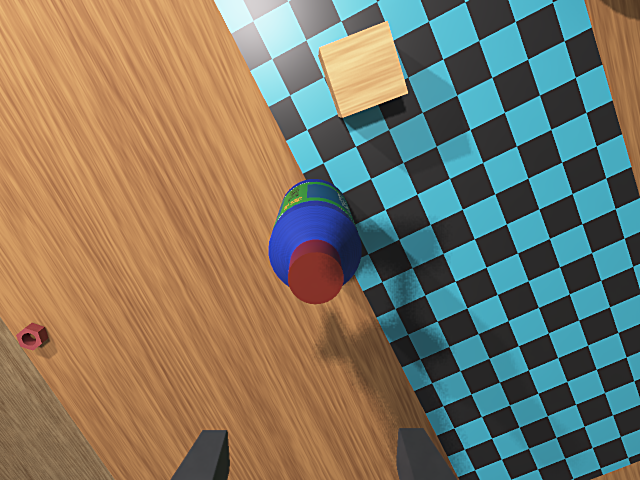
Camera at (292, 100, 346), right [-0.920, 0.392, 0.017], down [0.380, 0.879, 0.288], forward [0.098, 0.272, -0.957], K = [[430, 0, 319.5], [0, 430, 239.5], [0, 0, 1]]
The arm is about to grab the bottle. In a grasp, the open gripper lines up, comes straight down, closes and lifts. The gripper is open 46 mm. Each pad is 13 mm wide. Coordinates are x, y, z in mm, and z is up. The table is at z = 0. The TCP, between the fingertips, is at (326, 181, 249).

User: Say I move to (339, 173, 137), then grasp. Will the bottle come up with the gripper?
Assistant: No.

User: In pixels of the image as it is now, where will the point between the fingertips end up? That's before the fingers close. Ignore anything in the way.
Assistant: (284, 282)

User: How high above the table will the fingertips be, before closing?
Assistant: 137 mm
